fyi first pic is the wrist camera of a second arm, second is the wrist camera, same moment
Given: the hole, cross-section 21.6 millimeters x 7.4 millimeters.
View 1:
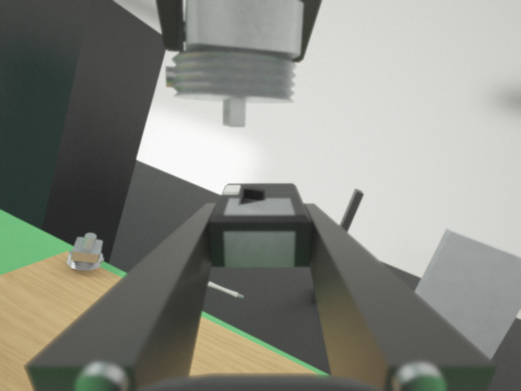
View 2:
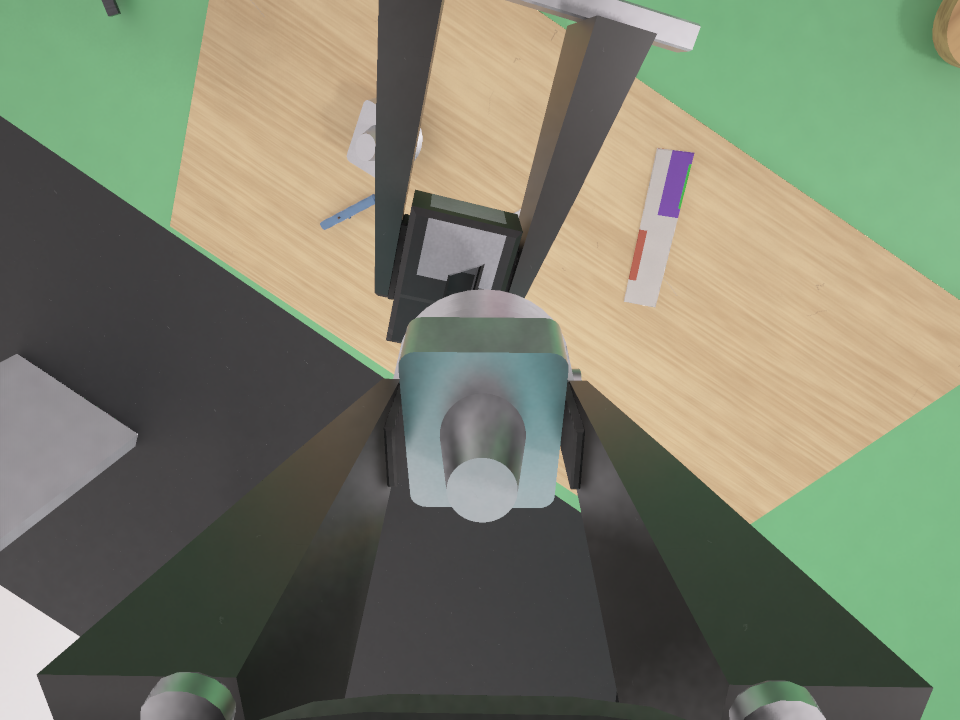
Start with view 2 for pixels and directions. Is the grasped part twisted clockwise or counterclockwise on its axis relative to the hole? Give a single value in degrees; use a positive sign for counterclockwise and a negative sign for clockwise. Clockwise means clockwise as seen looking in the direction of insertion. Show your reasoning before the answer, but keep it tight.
Across its leading end, its midline runs from (473, 347) to (494, 347)
Matched to the hole, that would run from (473, 344) to (494, 349)
So it's rolled about 14° counterclockwise
Answer: 14
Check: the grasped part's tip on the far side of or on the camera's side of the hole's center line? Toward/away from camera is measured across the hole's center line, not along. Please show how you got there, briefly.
View 2: leading end at (483, 347), hole at (458, 299)
View 1: leading end at (234, 126), hole at (253, 194)
Let g be the gap along the axis, d the offset away from view 2's camera, and s the offset to the right in view 2
s ≈ 5.9 mm
In view 2 it looks 11.3 mm out along the axis: 0.44 g + 0.9 d - 0.04 s = 11.3
In view 1 it looks 22.4 mm out along the axis: 0.96 g + 0.27 d - 0.07 s = 22.4
Solving: g = 23.4 mm, d = 1.4 mm
Answer: far side
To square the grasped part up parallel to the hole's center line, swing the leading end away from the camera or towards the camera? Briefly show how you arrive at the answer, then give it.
Leading end at (483, 347)
30 mm back along its center line: (482, 430)
If it were straight, that would be at (490, 426)
The difference has a component of 3.5 px away from the camera
At about 4.0 px/mm, that's 3.5 / 4.0 = 0.9 mm
Its back end leans asin(0.9 / 30) = 2° that way, so its leading end points towards the camera
Answer: away
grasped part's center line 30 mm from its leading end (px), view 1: (235, 25)
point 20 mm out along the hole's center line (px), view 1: (252, 136)
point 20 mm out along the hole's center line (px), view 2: (458, 336)
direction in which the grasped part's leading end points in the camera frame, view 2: [0.01, -0.56, 0.83]
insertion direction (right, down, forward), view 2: [-0.04, -0.53, 0.84]
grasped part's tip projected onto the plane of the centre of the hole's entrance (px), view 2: (480, 303)
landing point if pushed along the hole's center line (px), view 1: (235, 194)
